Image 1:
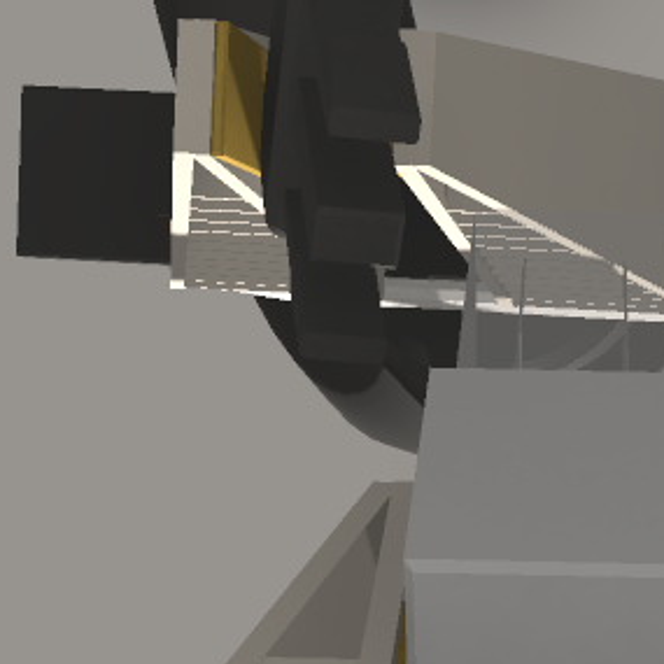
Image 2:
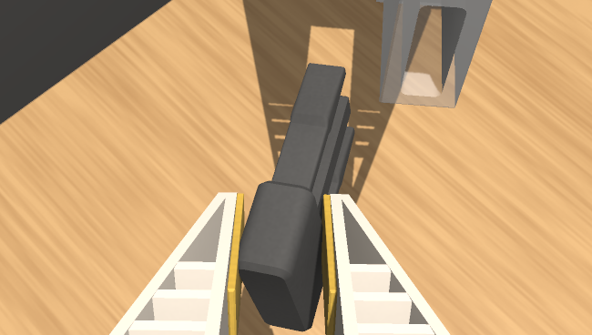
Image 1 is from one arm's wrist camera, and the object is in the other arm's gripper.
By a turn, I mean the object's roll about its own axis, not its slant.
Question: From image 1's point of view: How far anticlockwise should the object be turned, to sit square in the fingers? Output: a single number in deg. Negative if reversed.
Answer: 10

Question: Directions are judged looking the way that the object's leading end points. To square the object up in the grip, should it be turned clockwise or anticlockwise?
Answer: clockwise

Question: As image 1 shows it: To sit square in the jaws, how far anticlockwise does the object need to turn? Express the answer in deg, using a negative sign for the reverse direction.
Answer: 10

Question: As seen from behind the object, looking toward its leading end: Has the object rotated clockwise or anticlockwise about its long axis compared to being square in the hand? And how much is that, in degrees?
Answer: 10° anticlockwise
